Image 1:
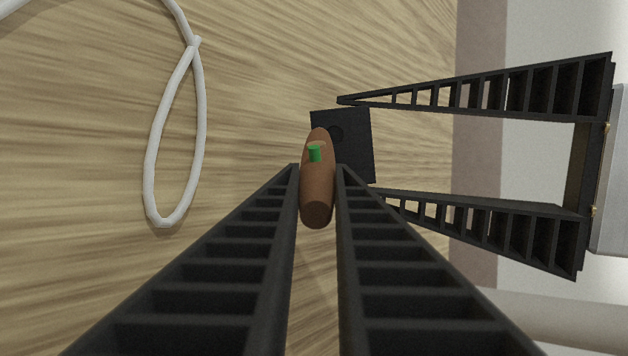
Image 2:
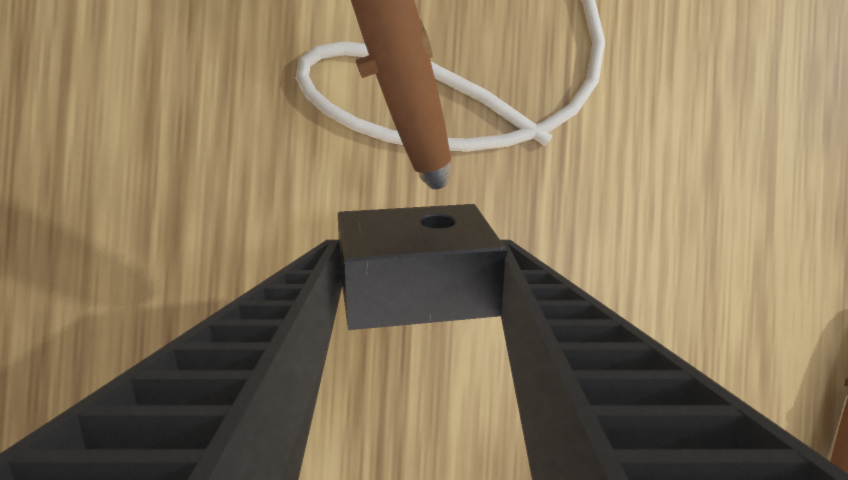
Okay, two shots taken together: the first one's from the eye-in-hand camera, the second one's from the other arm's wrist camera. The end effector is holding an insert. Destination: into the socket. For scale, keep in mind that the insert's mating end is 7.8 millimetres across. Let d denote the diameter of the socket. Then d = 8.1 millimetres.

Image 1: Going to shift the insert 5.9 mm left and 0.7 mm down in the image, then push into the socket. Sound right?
No. That move goes the wrong way. Tilt the insert's back end 5° left and 17° up in the image, pivoting on its leading end. Move the insert 5.9 mm right and 0.7 mm down in the image. Then slide it straight in.
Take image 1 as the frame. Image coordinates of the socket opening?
(334, 135)
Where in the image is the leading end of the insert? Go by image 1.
(319, 133)
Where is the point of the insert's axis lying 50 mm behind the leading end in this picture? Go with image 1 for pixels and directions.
(317, 179)
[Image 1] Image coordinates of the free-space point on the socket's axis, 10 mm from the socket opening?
(332, 135)
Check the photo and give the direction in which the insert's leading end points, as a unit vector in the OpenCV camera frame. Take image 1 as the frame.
[0.02, -0.39, 0.92]
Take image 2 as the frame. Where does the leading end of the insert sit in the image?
(439, 184)
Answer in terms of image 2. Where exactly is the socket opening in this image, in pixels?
(437, 220)
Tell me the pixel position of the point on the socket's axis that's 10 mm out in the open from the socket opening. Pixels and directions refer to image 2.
(438, 180)
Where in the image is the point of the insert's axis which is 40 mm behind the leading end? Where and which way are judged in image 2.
(387, 15)
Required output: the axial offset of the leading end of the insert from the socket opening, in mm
6.8 mm
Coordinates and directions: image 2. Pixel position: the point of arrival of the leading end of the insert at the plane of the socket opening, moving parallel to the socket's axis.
(438, 211)
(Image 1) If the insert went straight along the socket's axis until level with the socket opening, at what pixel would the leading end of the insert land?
(320, 133)
